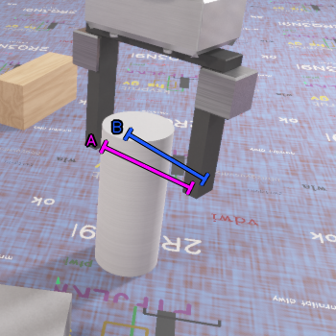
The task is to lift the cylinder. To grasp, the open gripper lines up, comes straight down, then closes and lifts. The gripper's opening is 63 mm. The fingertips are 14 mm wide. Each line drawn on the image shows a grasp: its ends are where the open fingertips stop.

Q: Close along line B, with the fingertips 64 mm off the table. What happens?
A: It slips out as the fingers close.
